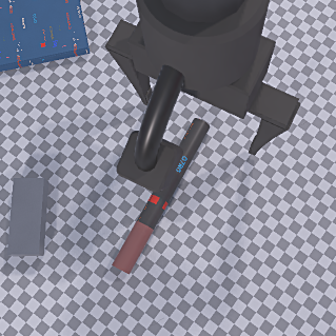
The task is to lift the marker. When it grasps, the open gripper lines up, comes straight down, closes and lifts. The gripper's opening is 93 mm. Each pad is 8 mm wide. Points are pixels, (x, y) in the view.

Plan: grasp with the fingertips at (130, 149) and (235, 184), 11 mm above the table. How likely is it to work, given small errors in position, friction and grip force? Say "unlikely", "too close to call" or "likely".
too close to call
